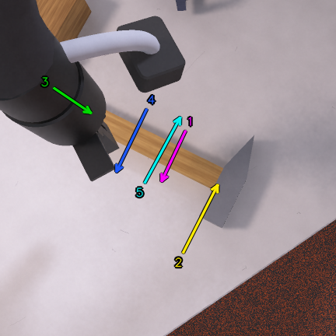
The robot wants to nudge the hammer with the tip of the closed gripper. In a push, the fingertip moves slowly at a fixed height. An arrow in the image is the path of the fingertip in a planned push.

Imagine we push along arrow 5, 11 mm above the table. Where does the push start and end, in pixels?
From [144, 182] to [180, 117]

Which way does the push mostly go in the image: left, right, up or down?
up

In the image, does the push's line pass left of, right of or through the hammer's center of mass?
Left of it

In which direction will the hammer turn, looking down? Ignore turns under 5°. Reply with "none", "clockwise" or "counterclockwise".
clockwise
